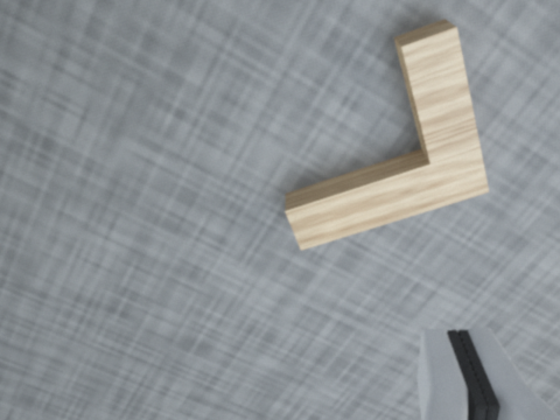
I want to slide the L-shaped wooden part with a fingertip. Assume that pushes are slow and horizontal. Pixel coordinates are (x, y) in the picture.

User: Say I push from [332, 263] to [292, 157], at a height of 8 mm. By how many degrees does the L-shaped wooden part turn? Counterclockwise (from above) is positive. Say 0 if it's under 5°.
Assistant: -39
